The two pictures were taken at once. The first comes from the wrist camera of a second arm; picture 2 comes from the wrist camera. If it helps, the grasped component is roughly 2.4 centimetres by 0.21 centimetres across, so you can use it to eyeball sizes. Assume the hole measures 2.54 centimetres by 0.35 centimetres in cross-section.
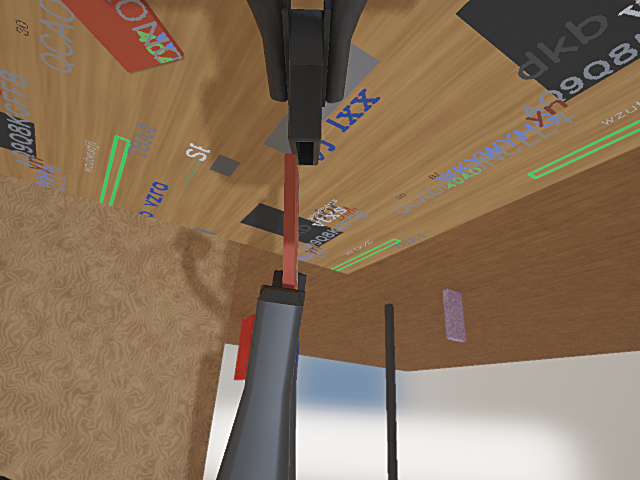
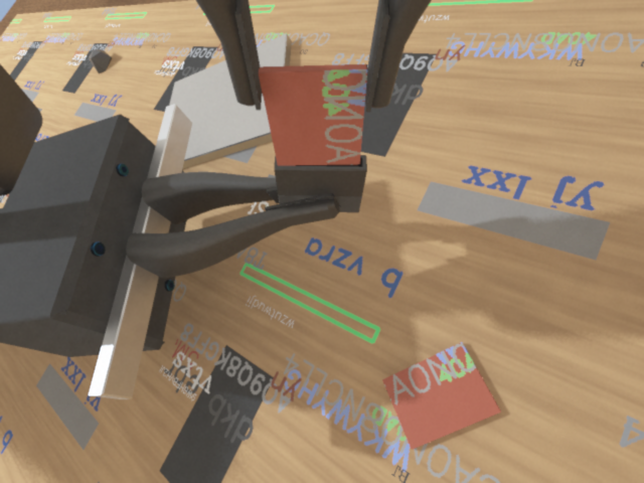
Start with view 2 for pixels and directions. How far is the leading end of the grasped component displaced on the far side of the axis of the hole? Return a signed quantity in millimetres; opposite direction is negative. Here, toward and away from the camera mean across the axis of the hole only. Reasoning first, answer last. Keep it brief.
View 2: leading end at (318, 162), hole at (320, 161)
View 1: leading end at (293, 167), hole at (305, 155)
Let g be the gap along the axis, d the offset away from view 2's camera, and s the offset to the right in view 2
s ≈ -0.7 mm
In view 2 it looks -0.3 mm out along the axis: 0.63 g + 0.77 d = -0.3
In view 1 it looks 2.7 mm out along the axis: 0.98 g + 0.19 s = 2.7
Solving: g = 2.9 mm, d = -2.8 mm
Answer: -2.8
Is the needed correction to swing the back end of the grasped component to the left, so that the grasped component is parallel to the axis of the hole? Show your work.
Leading end at (318, 162)
30 mm back along its center line: (313, 75)
If it were straight, that would be at (319, 76)
The difference has a component of 6.7 px to the left
At about 4.46 px/mm, that's 6.7 / 4.46 = 1.5 mm
Its back end leans asin(1.5 / 30) = 3° that way, so its leading end points to the right
Answer: no
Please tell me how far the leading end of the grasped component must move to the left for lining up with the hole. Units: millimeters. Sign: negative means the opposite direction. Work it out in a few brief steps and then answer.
Leading end at (318, 162), hole at (320, 161)
Gap along the axis ≈ 2.8 mm
Pushed straight in, it lands at (318, 168)
Its miss has a component of 2.2 px to the left
Scale that way ≈ 3.31 px/mm
Offset = 2.2 / 3.31 = 0.7 mm
Answer: -0.7
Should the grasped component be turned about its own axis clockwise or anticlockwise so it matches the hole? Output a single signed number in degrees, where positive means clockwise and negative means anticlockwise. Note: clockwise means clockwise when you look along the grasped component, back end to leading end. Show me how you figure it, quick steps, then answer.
Across its leading end, its midline runs from (277, 163) to (359, 161)
Matched to the hole, that would run from (277, 163) to (359, 161)
So it's rolled about 0°
Answer: 0
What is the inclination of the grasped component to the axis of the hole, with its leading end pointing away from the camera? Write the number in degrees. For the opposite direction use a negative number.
0
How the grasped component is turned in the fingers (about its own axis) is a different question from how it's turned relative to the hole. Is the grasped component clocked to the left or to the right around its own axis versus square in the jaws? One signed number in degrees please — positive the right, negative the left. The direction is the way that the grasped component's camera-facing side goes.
0
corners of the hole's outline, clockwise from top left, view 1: (295, 141), (314, 142), (313, 164), (299, 164)
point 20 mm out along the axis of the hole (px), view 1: (303, 244)
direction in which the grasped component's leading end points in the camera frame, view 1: [0.01, -1.00, 0.02]
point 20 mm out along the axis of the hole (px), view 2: (321, 111)
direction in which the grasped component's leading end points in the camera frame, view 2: [0.03, 0.47, 0.88]
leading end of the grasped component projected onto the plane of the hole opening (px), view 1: (293, 154)
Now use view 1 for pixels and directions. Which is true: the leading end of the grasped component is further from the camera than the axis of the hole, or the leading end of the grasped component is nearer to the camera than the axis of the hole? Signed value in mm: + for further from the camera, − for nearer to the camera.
-0.6
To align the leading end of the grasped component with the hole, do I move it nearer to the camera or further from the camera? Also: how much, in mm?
further, 0.6 mm
